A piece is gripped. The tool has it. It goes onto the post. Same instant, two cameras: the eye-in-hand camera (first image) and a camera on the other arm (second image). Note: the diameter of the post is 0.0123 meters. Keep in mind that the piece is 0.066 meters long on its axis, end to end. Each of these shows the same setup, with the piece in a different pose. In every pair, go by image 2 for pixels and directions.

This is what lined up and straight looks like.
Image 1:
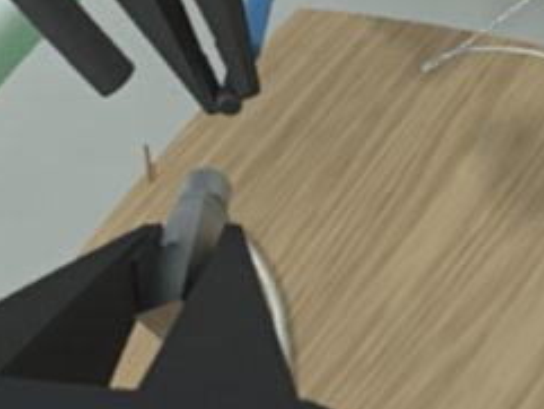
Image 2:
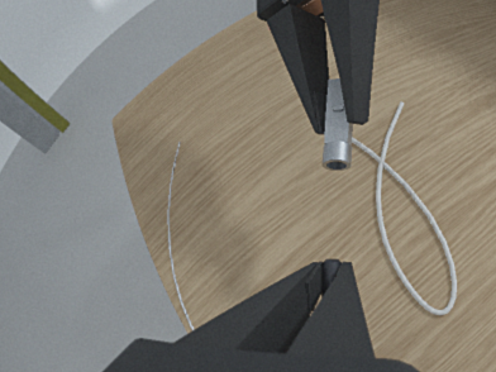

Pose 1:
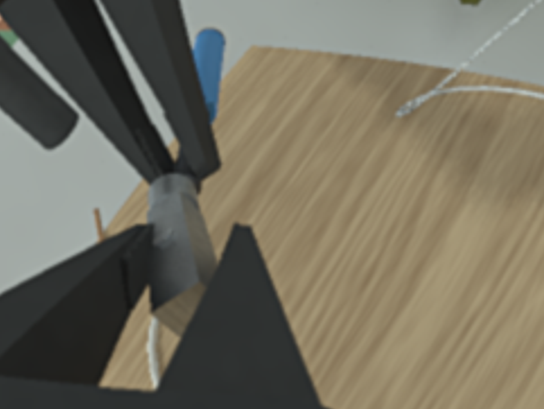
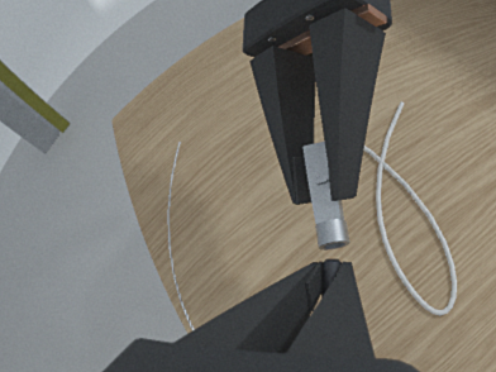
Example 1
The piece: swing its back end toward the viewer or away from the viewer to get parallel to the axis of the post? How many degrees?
5° toward

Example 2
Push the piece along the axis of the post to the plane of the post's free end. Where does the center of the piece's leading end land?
[334, 258]

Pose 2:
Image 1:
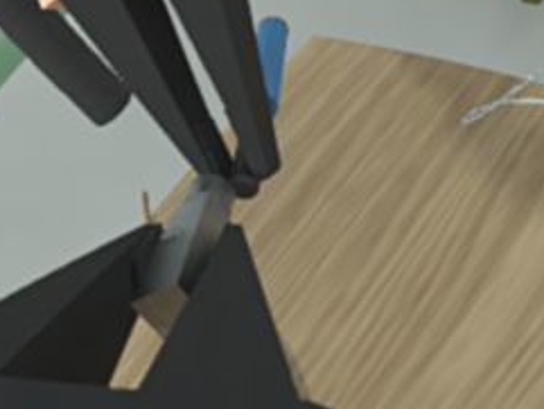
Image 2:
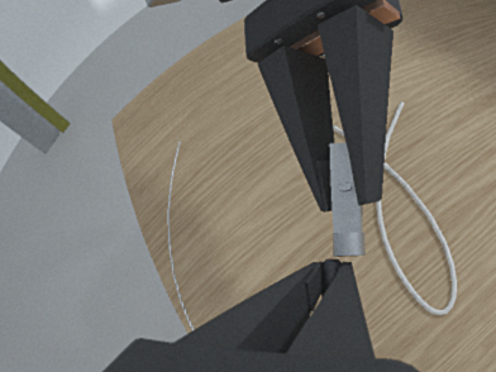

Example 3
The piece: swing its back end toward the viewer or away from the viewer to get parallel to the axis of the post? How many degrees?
6° away

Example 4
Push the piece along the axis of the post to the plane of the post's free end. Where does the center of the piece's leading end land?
[349, 258]
